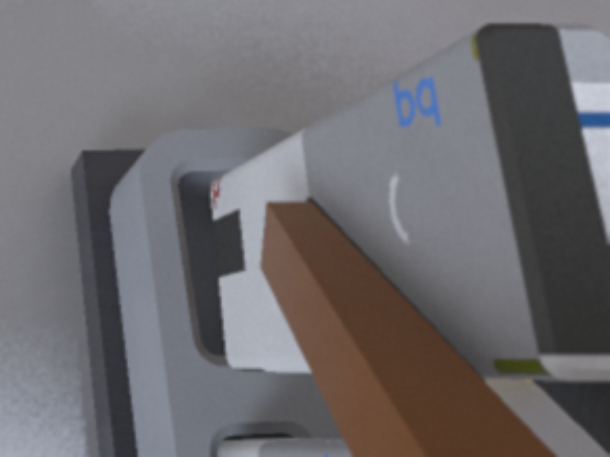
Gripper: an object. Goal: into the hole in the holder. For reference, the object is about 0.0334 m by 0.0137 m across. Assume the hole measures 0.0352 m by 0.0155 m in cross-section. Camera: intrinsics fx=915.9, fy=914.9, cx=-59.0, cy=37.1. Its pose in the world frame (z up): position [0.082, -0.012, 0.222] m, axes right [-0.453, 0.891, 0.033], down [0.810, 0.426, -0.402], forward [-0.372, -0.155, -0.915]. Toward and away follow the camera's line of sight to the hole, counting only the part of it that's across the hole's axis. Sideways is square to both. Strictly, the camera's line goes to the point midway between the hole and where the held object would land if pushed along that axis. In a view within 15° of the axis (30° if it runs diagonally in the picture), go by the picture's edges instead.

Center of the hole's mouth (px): (231, 257)
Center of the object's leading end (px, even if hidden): (254, 271)
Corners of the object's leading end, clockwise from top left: (213, 184), (276, 185), (297, 364), (231, 364)
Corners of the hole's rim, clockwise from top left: (178, 169), (255, 166), (289, 352), (206, 355)
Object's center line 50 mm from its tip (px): (396, 236)
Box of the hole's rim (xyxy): [178, 166, 289, 355]
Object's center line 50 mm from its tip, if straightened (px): (388, 207)
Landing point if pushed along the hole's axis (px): (235, 281)

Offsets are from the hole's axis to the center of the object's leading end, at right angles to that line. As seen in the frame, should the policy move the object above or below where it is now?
Above

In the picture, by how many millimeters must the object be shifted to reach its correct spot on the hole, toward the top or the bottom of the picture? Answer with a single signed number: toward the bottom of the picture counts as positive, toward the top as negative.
-4.1 mm

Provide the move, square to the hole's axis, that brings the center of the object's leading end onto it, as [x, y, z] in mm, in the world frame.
[-3.9, -2.2, 0.0]

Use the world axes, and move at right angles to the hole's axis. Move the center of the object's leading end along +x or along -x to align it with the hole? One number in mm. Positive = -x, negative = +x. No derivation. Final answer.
3.9

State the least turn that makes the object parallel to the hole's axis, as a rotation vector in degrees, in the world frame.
[2, -4, 0]

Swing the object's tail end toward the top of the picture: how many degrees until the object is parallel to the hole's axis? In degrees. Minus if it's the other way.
4

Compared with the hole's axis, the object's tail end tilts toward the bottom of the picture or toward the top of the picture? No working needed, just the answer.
Down
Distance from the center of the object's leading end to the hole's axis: 4.5 mm
